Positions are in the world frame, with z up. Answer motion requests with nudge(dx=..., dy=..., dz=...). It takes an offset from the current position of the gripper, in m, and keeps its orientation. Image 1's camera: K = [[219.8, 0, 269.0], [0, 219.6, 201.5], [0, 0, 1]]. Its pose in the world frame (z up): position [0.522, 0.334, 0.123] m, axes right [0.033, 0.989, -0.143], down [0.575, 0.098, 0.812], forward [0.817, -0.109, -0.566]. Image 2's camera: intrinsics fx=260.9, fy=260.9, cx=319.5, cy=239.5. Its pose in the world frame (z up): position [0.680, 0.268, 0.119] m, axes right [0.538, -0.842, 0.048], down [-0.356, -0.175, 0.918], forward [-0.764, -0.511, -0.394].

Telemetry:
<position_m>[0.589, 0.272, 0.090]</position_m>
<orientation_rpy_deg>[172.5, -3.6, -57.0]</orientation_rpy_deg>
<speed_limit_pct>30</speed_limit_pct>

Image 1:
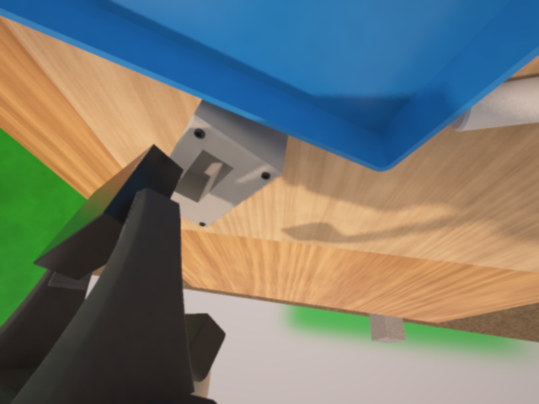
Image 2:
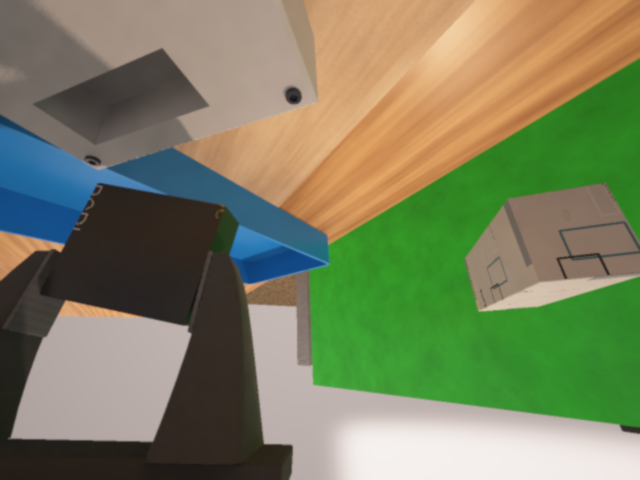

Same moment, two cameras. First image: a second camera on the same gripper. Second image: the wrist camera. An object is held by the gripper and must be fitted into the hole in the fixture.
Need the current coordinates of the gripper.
[0.589, 0.272, 0.090]

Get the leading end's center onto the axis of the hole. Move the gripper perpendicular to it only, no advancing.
nudge(dx=0.018, dy=0.017, dz=0.000)
